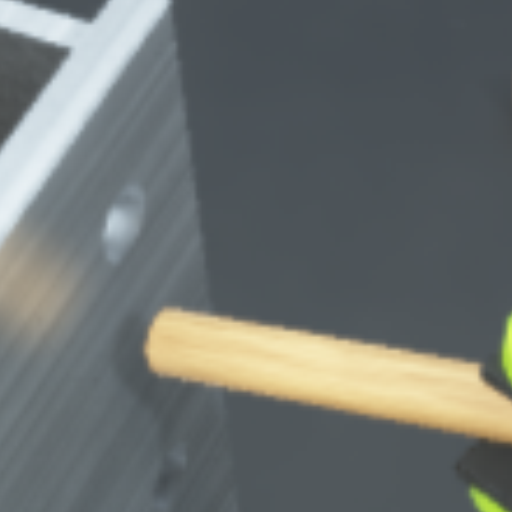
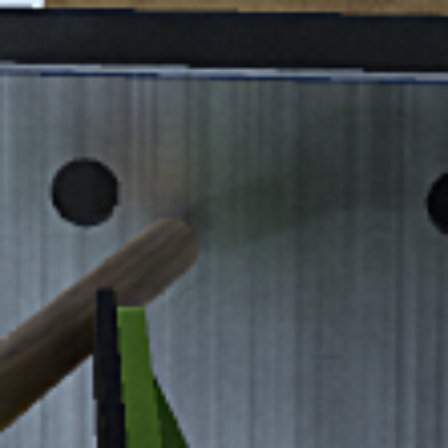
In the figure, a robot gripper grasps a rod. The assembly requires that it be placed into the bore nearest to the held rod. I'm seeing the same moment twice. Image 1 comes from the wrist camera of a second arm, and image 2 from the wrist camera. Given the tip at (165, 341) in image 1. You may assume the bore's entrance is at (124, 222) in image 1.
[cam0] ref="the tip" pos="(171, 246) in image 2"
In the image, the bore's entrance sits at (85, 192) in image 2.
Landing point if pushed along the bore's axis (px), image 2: (174, 235)
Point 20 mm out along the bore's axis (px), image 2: (59, 242)
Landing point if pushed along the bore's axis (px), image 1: (116, 324)
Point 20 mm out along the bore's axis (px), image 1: (350, 295)
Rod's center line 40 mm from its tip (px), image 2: (26, 364)
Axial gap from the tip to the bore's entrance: 4.6 mm
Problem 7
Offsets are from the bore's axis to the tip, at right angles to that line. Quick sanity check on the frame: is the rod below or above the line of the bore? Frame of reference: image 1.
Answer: Below
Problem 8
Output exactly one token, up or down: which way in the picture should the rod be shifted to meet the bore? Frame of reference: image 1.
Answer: up
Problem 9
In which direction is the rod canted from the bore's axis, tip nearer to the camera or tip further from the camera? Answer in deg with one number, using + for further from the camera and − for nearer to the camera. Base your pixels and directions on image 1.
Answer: +10
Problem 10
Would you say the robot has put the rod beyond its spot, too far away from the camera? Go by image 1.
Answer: Yes
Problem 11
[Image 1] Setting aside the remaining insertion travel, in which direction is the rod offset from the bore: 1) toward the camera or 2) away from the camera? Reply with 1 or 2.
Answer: 2
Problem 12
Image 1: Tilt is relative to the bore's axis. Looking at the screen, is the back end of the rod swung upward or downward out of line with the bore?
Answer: upward
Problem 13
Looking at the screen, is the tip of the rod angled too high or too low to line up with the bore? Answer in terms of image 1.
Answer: Too low
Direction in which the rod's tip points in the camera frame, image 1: [-0.88, -0.20, 0.42]
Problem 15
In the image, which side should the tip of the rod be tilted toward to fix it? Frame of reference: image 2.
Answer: Left
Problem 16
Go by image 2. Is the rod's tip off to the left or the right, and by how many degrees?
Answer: The right, 12°
